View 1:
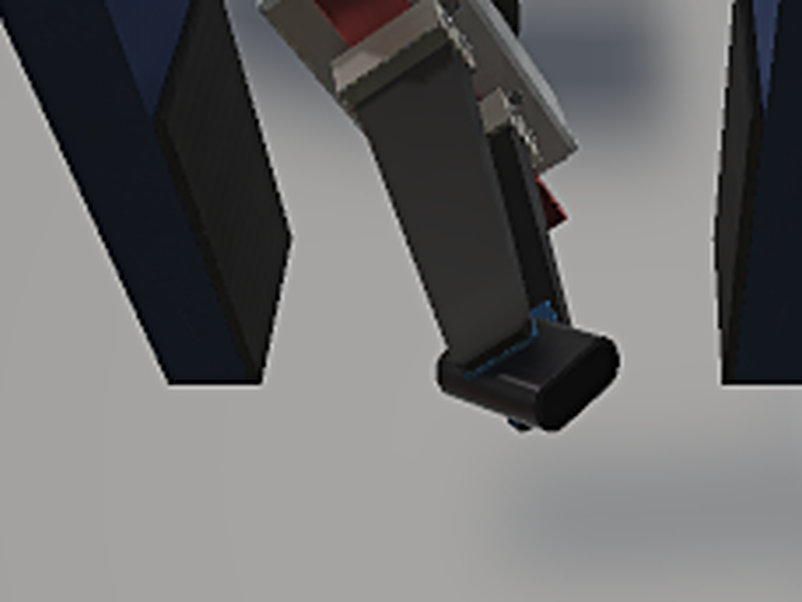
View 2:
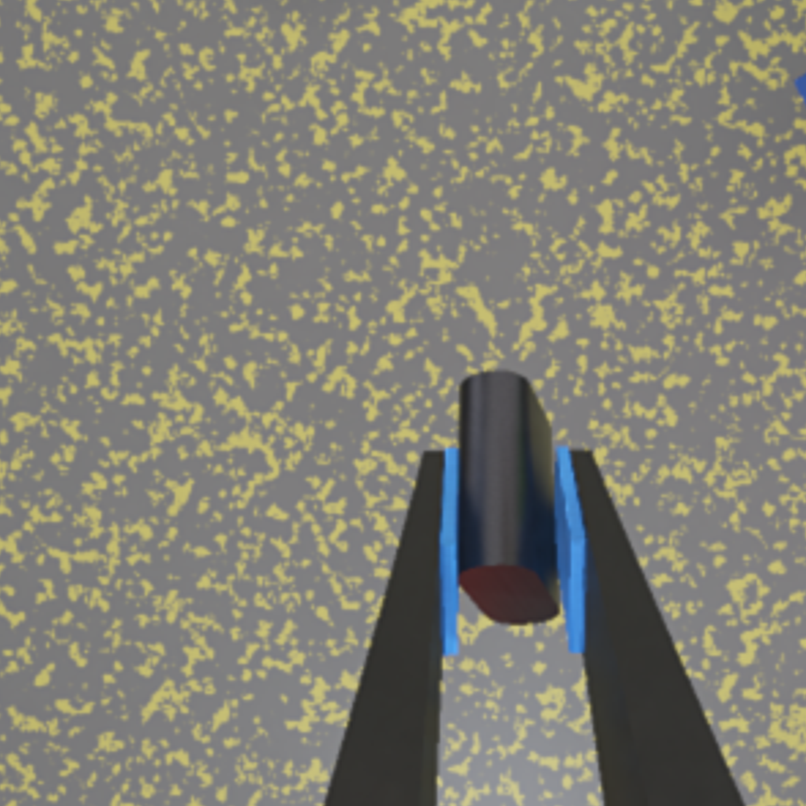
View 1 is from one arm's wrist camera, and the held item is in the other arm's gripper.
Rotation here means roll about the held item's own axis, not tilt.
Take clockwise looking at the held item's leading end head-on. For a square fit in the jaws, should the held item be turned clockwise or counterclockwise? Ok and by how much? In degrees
17° counterclockwise
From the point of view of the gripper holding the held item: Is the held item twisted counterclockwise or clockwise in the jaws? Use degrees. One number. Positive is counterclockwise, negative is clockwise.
17
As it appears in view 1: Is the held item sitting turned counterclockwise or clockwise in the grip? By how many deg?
17° clockwise
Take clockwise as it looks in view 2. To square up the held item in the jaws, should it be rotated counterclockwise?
No
